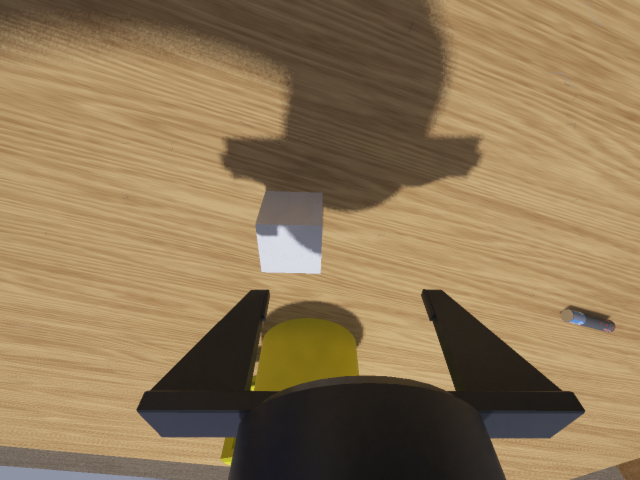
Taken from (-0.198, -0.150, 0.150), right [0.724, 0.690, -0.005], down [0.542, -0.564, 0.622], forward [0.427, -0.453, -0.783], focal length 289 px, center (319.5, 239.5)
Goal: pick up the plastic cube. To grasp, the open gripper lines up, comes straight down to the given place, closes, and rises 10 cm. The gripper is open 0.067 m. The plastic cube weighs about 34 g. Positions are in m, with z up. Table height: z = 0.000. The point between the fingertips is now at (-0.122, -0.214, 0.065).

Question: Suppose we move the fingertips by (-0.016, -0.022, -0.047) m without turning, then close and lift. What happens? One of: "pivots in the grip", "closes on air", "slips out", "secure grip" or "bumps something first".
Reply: secure grip

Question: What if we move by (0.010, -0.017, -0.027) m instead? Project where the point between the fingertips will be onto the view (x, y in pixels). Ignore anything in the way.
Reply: (332, 277)

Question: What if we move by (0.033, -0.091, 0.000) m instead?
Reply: (275, 385)

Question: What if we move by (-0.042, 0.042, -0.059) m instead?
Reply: (341, 112)

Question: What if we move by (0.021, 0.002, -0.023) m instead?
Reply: (372, 276)

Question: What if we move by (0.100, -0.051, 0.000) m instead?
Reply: (392, 398)

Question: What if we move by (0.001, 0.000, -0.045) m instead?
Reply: (341, 231)

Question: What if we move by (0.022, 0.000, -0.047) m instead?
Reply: (366, 249)

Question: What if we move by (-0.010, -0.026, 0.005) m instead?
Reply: (290, 318)
